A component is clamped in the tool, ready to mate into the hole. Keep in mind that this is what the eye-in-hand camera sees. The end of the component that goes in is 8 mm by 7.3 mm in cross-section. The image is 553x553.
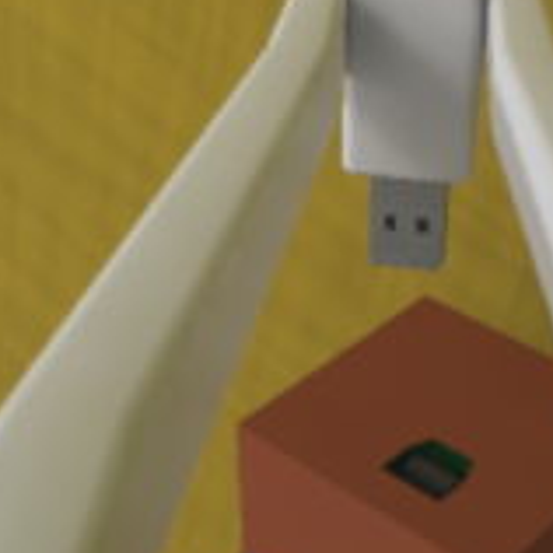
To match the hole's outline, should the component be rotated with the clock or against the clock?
with
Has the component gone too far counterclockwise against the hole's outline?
Yes
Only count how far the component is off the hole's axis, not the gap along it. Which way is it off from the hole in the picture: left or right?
Left
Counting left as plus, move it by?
-3.0 mm
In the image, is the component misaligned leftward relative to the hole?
Yes
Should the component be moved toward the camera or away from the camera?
toward the camera
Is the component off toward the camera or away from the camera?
away from the camera
